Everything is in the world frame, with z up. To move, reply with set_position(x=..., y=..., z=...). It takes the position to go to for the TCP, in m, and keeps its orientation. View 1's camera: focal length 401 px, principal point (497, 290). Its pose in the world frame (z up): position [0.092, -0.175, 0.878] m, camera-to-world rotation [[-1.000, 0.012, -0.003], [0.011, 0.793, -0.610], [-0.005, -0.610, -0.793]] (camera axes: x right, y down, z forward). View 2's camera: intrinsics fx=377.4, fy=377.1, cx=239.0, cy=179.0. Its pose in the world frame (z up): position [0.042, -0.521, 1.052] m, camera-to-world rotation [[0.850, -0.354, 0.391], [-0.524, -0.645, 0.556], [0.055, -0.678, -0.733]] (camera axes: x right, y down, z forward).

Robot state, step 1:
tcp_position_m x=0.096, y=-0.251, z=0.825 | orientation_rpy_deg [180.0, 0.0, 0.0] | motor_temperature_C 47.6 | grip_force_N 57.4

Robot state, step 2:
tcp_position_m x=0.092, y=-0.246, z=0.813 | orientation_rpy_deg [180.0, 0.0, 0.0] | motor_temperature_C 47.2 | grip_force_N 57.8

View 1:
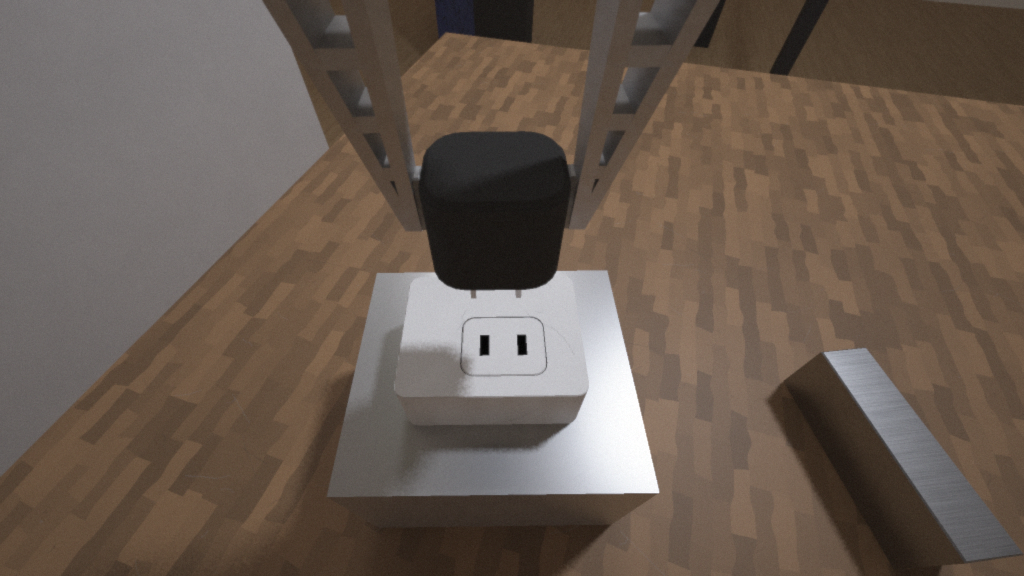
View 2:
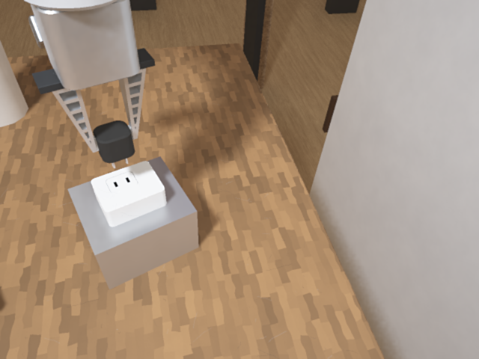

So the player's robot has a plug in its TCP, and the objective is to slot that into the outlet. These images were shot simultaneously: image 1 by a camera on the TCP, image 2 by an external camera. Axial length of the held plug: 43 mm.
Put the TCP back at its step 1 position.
set_position(x=0.096, y=-0.251, z=0.825)

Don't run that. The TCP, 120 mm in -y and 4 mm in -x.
set_position(x=0.088, y=-0.366, z=0.813)

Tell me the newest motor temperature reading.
47.2 C
